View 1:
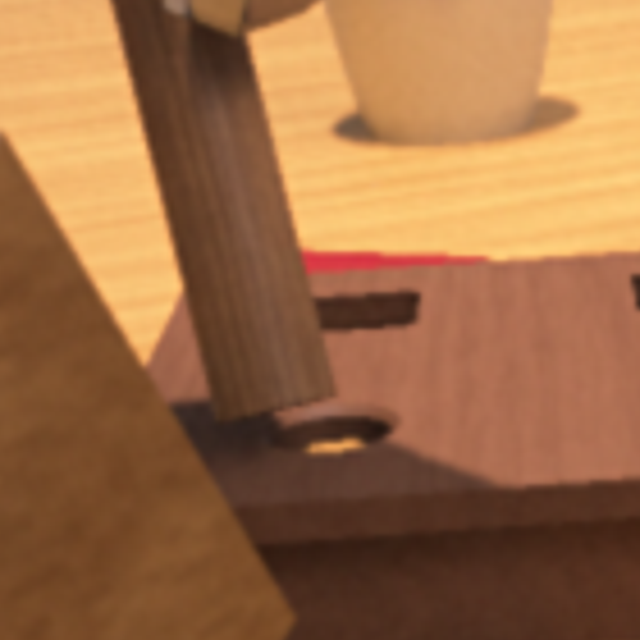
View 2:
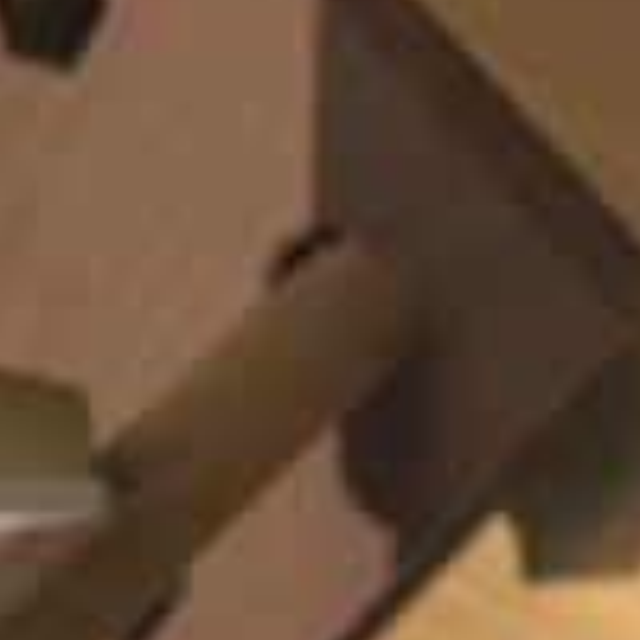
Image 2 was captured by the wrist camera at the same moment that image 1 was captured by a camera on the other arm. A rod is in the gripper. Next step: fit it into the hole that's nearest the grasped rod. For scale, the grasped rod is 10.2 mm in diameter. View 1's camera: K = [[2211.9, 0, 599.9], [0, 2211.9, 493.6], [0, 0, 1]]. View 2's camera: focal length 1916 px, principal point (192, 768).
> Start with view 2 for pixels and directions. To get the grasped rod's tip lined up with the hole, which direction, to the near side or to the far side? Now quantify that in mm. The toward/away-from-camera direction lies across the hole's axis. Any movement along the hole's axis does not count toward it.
far side, 6.0 mm

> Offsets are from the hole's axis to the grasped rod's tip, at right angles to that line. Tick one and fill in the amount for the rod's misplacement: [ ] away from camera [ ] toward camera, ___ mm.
Toward camera, 6.0 mm

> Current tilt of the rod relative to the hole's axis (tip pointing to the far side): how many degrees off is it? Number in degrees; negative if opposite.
-13

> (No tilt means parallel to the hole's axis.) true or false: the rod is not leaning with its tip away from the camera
true
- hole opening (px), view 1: (330, 426)
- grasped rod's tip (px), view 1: (277, 409)
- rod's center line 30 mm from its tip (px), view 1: (188, 55)
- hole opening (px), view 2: (320, 303)
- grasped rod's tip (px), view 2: (360, 304)
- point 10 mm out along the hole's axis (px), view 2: (245, 331)
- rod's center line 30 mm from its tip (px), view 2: (106, 543)
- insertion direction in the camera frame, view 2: [0.61, -0.38, 0.70]
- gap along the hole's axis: 3.4 mm
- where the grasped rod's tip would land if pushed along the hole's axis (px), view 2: (385, 295)
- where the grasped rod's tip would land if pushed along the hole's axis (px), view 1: (282, 448)
